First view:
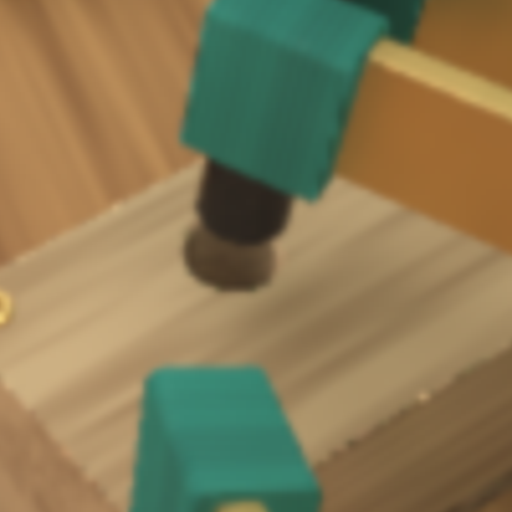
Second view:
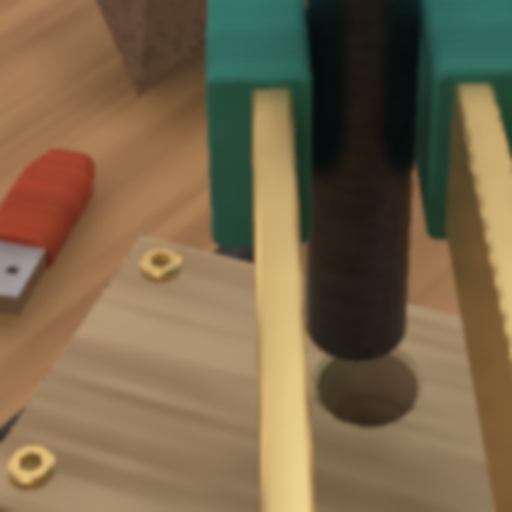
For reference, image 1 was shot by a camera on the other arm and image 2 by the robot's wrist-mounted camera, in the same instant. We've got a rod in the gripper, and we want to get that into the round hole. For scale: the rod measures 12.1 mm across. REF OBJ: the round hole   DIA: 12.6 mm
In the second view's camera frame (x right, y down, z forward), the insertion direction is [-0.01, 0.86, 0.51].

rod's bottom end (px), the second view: [356, 323]
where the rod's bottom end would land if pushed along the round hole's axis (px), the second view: [354, 387]
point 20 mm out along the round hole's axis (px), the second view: [371, 261]
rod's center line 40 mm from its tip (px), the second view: [362, 49]

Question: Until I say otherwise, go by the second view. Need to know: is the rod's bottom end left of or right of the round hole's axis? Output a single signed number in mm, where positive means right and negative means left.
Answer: -2
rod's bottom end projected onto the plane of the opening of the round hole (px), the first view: [229, 262]
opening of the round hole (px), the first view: [230, 252]

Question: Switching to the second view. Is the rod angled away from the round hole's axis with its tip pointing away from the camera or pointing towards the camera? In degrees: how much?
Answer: 0°
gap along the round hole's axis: 11 mm
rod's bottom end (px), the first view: [242, 209]
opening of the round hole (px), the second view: [368, 383]
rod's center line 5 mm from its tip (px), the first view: [249, 183]
